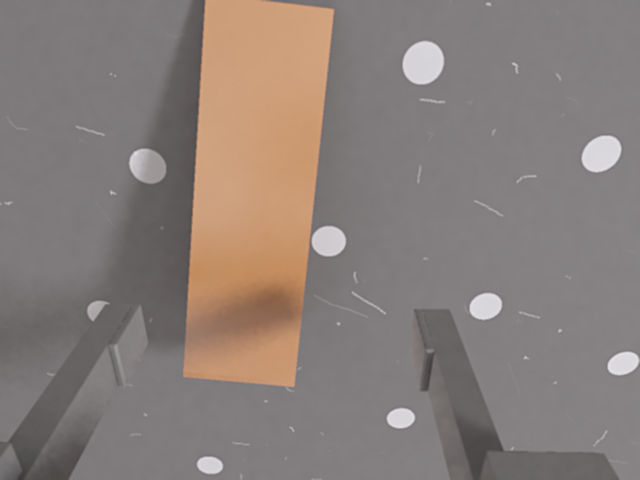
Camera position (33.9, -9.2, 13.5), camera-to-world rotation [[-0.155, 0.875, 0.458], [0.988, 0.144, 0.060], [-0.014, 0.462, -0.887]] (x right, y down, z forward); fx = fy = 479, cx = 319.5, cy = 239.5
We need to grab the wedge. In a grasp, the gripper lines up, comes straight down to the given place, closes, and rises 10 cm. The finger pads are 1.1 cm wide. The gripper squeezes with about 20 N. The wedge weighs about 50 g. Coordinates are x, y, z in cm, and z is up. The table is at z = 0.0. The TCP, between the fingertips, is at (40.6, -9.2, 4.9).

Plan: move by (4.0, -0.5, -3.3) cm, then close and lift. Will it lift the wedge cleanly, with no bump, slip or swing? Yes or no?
No
